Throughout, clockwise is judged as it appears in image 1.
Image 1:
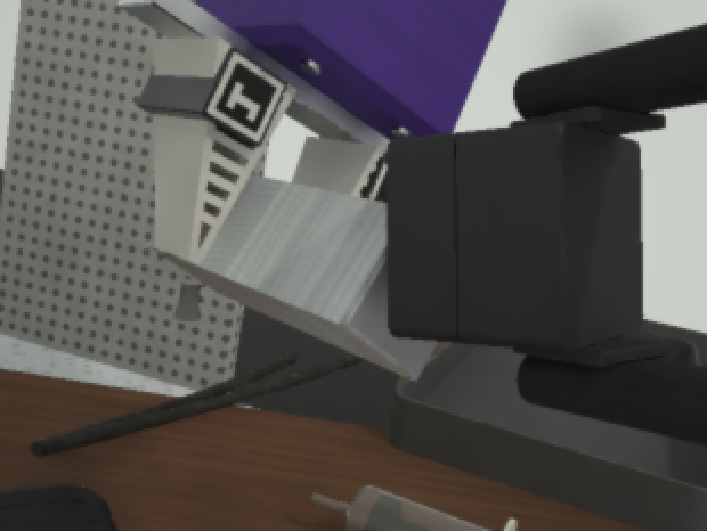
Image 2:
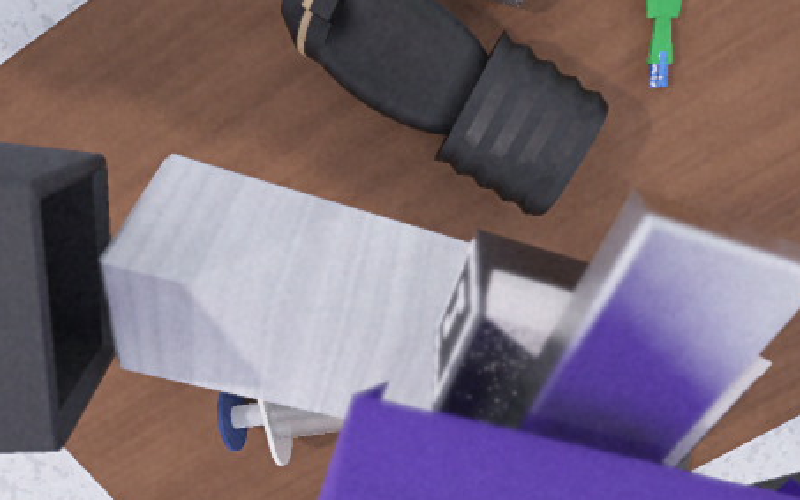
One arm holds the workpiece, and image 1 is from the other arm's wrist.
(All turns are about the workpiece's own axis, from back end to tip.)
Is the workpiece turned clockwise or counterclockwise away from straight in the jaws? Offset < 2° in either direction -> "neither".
Clockwise
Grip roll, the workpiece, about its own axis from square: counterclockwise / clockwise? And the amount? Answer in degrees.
Clockwise, 11°
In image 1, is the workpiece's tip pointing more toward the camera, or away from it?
Toward
